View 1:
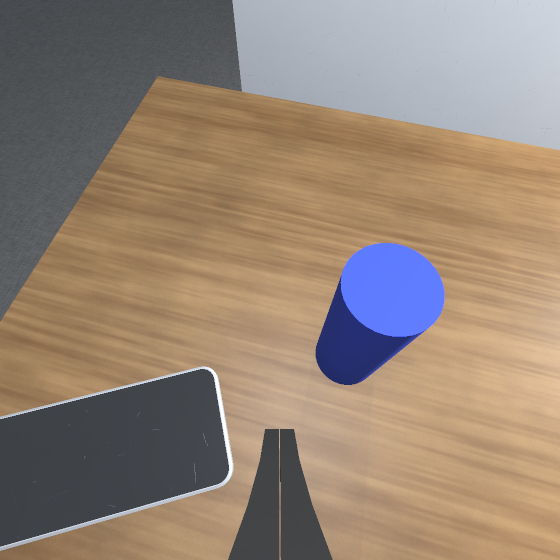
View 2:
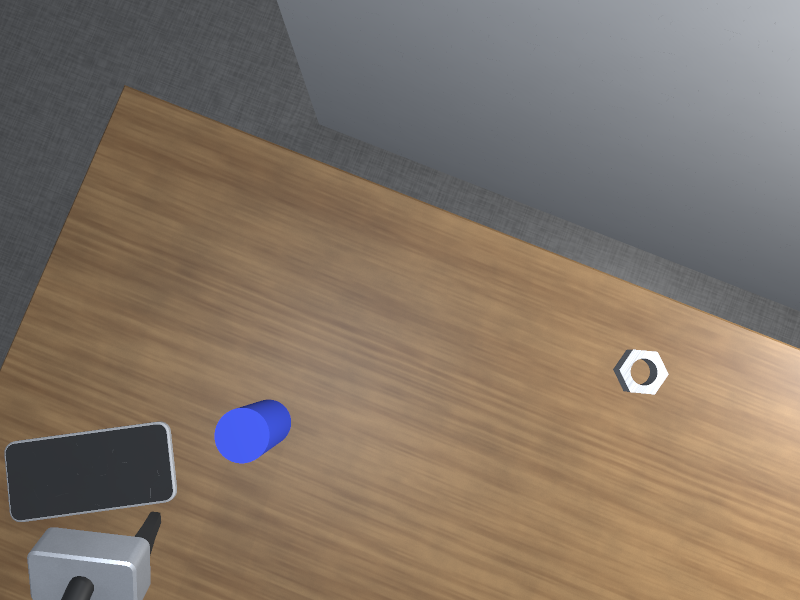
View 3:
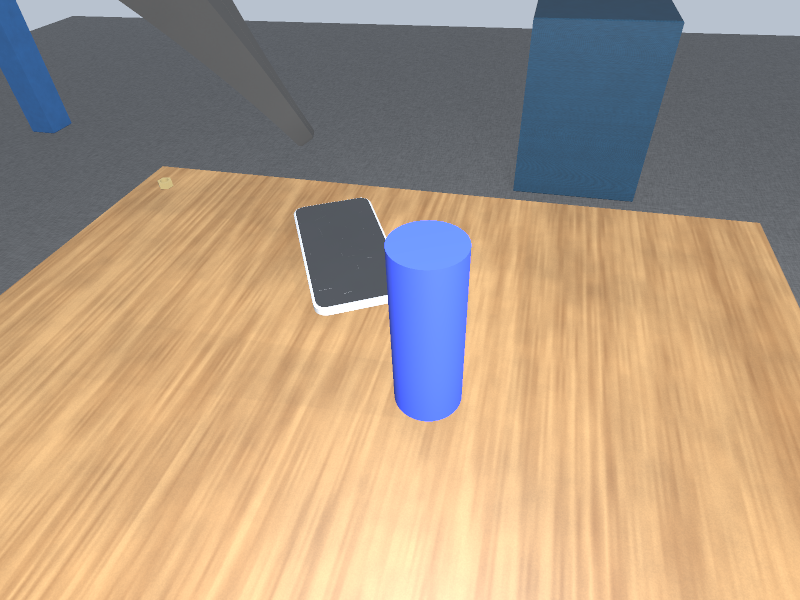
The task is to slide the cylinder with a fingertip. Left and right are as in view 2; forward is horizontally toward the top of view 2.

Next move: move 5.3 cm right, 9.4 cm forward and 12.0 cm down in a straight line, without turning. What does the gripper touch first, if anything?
The cylinder
